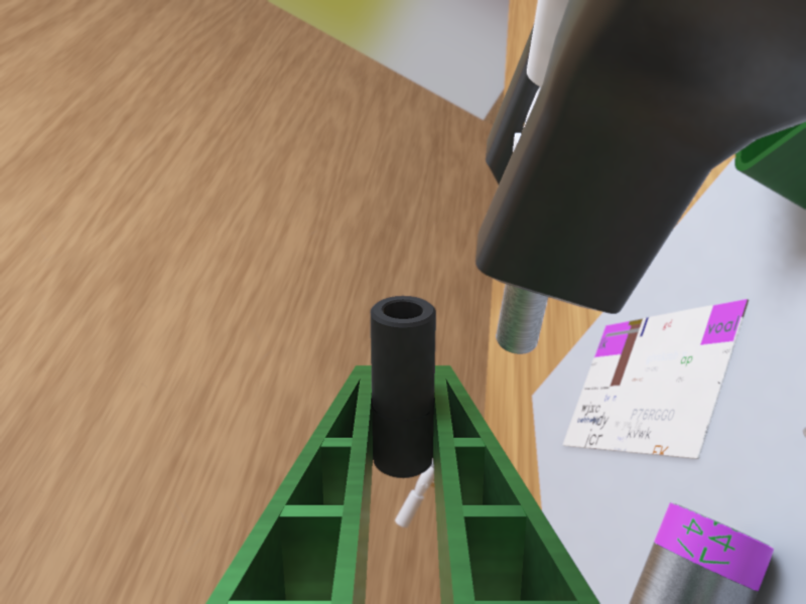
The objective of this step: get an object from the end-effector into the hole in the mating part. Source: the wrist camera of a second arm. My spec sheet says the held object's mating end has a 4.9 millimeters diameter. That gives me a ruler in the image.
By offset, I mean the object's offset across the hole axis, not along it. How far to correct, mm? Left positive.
13.8 mm

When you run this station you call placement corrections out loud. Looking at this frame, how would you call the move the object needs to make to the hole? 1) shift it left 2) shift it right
1

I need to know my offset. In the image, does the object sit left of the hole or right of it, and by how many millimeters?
Right of it, 13.8 mm

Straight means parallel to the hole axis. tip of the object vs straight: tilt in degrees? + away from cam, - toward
+14°

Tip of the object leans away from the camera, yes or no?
Yes

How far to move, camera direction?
8.3 mm away from the camera.

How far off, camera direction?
8.3 mm too close to the camera.

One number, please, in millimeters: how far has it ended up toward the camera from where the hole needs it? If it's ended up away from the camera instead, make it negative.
+8.3 mm

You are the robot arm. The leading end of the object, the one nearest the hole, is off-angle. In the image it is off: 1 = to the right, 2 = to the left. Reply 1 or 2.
2
